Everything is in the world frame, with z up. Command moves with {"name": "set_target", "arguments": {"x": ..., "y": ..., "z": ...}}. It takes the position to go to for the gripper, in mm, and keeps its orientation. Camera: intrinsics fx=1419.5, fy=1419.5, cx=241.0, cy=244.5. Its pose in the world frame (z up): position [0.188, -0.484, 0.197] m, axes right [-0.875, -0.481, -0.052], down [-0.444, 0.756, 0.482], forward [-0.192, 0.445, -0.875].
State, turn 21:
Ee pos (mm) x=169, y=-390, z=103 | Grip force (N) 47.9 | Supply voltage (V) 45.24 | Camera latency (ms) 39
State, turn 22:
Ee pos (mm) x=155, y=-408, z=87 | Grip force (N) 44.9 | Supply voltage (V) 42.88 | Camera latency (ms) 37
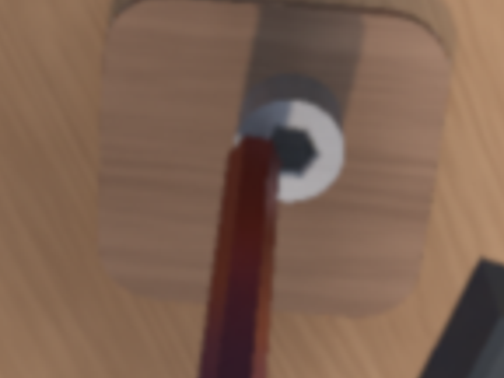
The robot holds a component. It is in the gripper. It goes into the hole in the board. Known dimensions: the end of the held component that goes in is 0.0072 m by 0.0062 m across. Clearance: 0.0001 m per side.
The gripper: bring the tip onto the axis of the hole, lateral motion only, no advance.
{"name": "set_target", "arguments": {"x": 151, "y": -410, "z": 87}}
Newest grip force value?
44.9 N
